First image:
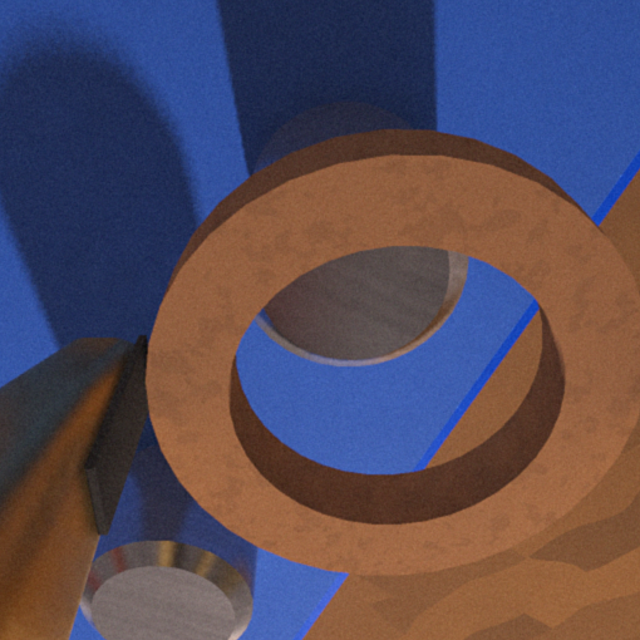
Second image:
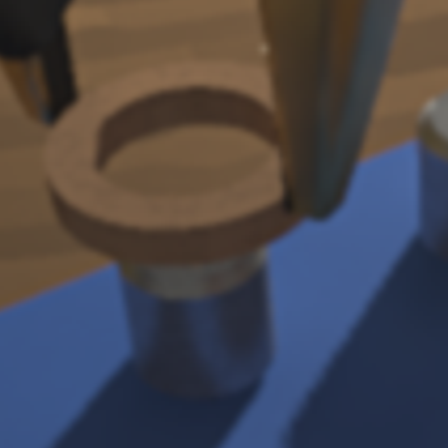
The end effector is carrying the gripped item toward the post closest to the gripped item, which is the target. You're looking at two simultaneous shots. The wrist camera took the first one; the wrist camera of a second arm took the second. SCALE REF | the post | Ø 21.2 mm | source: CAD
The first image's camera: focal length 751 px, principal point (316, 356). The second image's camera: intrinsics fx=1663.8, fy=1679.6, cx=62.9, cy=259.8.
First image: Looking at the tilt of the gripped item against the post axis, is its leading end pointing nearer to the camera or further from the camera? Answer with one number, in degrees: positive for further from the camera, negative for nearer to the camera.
0
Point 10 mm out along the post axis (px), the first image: (358, 333)
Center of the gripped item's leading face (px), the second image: (189, 179)
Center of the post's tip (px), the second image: (190, 237)
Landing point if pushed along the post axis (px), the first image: (383, 324)
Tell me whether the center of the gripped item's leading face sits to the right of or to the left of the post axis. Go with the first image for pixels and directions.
Right
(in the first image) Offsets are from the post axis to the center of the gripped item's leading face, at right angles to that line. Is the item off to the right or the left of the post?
It's off to the right.
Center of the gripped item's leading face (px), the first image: (388, 356)
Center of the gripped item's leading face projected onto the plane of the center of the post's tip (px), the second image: (193, 212)
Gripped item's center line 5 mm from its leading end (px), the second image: (185, 149)
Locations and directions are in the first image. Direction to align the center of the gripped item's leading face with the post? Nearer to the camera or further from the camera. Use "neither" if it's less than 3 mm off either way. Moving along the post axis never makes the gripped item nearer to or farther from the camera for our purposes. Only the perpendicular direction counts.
Nearer
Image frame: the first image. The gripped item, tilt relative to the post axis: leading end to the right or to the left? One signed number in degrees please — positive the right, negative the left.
0
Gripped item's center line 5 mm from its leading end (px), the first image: (394, 389)
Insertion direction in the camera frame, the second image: [0.15, 0.77, 0.62]
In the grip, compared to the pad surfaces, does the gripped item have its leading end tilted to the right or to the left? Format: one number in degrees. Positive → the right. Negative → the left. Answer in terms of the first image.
0
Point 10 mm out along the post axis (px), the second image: (183, 178)
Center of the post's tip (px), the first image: (352, 277)
